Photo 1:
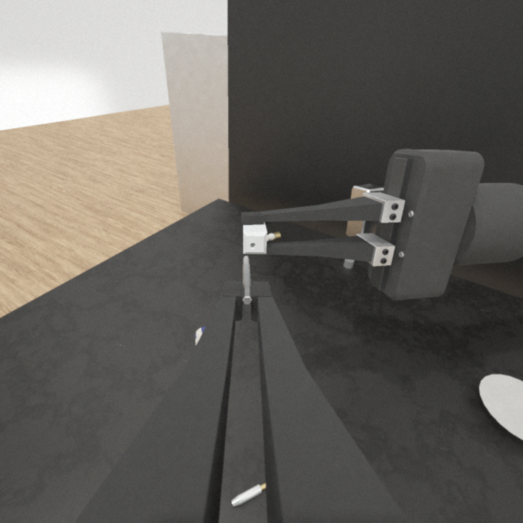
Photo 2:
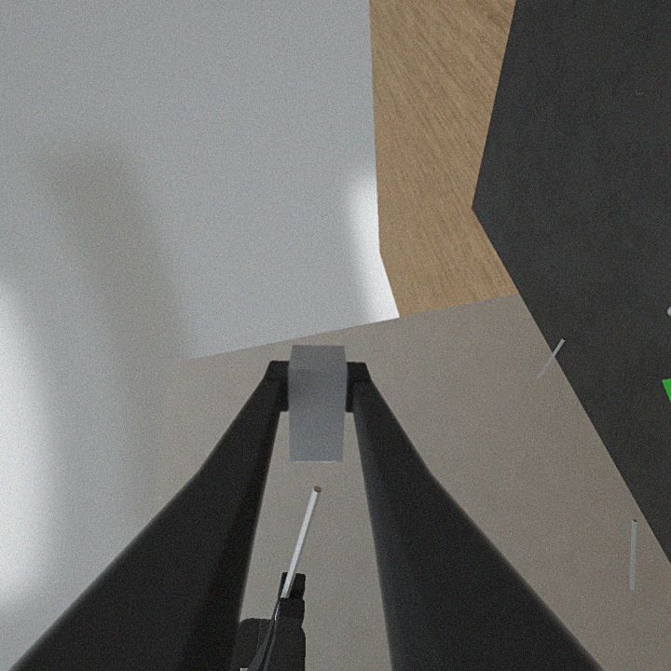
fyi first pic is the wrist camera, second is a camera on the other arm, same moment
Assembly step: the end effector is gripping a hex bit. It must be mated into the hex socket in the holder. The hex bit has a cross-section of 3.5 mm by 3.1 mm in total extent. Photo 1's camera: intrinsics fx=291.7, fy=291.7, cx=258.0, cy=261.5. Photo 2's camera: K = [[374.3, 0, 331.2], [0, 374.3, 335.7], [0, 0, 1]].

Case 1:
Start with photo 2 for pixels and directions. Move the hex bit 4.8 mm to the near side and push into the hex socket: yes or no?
No. Swing the hex bit's rear end 12° right, pivoting on its tip. Then make that move, and push it straight in.
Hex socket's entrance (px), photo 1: (252, 245)
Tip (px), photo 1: (246, 258)
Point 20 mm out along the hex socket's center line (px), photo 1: (253, 256)
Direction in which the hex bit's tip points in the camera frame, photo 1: [-0.05, -0.21, 0.98]
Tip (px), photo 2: (317, 488)
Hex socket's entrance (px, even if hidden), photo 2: (319, 445)
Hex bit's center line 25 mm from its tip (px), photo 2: (303, 534)
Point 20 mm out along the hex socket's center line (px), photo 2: (318, 490)
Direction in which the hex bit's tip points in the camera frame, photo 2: [0.24, -0.89, -0.38]
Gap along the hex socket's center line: 24.1 mm
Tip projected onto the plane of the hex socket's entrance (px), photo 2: (318, 436)
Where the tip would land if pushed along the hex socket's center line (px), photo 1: (245, 245)
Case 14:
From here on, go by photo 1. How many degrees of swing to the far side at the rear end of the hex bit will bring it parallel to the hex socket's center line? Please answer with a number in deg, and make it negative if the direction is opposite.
12
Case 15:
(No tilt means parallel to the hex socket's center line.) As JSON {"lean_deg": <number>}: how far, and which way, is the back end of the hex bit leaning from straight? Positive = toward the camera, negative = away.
{"lean_deg": 12}
